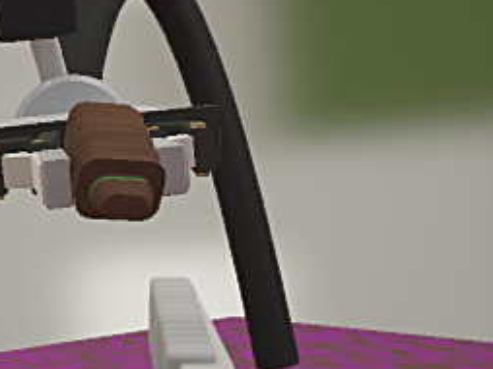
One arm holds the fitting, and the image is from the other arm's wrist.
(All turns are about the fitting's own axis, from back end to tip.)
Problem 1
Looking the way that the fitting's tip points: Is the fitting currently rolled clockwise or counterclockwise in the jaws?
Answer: Counterclockwise
